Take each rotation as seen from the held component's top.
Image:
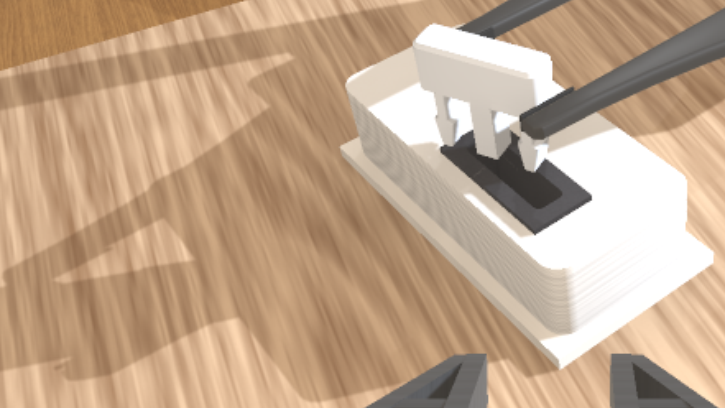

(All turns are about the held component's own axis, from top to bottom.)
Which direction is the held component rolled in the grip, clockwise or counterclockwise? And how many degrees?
24 degrees counterclockwise
